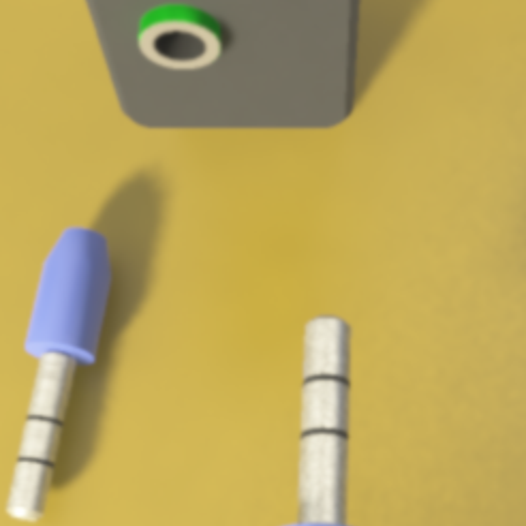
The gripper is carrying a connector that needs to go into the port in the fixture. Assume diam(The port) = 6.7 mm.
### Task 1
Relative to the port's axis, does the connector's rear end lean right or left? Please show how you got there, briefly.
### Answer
Tip at [328, 321]
20 mm back along its center line: [324, 460]
If it were straight, that would be at [329, 463]
The difference has a component of 5.8 px left
At about 7.57 px/mm, that's 5.8 / 7.57 = 0.8 mm
Its rear end leans asin(0.8 / 20) = 2° that way, so its tip points right
So: left
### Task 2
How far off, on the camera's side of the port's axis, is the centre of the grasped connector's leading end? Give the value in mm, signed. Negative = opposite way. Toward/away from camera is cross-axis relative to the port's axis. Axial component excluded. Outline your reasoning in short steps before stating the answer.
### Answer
Tip at [328, 321], port at [179, 45]
Gap along the axis ≈ 27.0 mm
Pushed straight in, it lands at [328, 150]
Its miss has a component of 98.5 px away from the camera
Scale that way ≈ 3.92 px/mm
Offset = 98.5 / 3.92 = 25.1 mm
So: -25.1
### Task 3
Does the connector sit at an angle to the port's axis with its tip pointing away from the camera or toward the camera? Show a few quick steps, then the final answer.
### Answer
Tip at [328, 321]
20 mm back along its center line: [324, 460]
If it were straight, that would be at [329, 463]
The difference has a component of 2.7 px toward the camera
At about 1.77 px/mm, that's 2.7 / 1.77 = 1.5 mm
Its rear end leans asin(1.5 / 20) = 4° that way, so its tip points away from the camera
So: away
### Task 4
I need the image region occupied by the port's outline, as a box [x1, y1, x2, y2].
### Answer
[152, 30, 206, 61]
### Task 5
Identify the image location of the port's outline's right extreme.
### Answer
[206, 46]
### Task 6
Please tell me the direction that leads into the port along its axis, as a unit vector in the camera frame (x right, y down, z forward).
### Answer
[0.00, -0.94, 0.35]
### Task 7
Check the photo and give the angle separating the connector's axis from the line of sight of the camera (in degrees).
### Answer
65°
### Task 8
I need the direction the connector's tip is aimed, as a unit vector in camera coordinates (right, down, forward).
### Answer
[0.03, -0.91, 0.42]
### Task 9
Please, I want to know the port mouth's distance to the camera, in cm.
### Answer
14.0 cm
